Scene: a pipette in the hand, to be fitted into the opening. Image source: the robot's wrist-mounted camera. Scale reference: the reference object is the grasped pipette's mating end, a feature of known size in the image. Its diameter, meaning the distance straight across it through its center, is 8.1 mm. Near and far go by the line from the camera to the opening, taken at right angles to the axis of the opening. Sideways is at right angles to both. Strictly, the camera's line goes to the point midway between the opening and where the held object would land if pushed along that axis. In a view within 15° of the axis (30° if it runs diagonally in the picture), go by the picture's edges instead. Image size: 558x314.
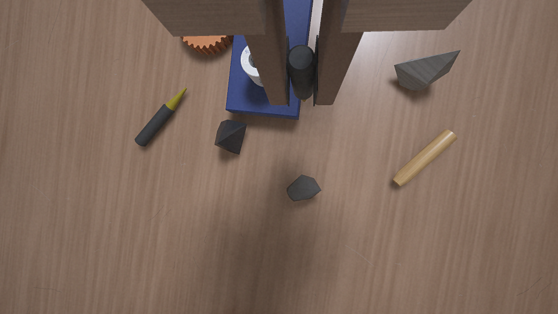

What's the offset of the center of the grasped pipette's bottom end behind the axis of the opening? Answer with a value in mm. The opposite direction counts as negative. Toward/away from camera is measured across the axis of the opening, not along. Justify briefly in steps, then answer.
Bottom at (304, 100), opening at (257, 58)
Gap along the axis ≈ 3.4 mm
Pushed straight in, it lands at (304, 101)
Its miss has a component of 59.7 px toward the viewer
Scale that way ≈ 1.61 px/mm
Offset = 59.7 / 1.61 = 37.1 mm
So: -37.1
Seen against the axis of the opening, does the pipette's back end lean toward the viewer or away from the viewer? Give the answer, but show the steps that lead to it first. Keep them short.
Bottom at (304, 100)
50 mm back along its center line: (301, 69)
If it were straight, that would be at (299, 75)
The difference has a component of 4.2 px away from the viewer
At about 2.5 px/mm, that's 4.2 / 2.5 = 1.7 mm
Its back end leans asin(1.7 / 50) = 2° that way, so its bottom points toward the viewer
So: Away
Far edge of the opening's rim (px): (253, 50)
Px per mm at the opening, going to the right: 1.6
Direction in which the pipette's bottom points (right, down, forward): [0.12, 0.03, 0.99]
